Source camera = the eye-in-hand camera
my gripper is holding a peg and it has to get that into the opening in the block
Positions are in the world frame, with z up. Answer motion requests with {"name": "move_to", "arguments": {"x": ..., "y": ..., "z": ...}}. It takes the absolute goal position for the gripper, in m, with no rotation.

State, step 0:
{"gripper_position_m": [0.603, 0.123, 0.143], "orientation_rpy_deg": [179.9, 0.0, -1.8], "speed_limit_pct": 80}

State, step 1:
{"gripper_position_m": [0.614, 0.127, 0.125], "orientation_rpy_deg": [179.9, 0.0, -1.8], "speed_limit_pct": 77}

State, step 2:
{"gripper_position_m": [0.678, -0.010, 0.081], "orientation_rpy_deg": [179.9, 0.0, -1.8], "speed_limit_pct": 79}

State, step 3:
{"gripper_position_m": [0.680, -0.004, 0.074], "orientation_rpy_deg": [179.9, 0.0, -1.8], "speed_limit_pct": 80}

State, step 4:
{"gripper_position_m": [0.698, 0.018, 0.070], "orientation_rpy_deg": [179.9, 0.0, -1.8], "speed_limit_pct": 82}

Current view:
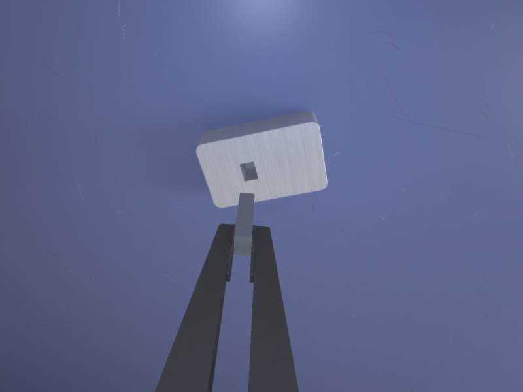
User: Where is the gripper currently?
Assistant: [0.698, 0.018, 0.070]

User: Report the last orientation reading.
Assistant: [179.9, 0.0, -1.8]
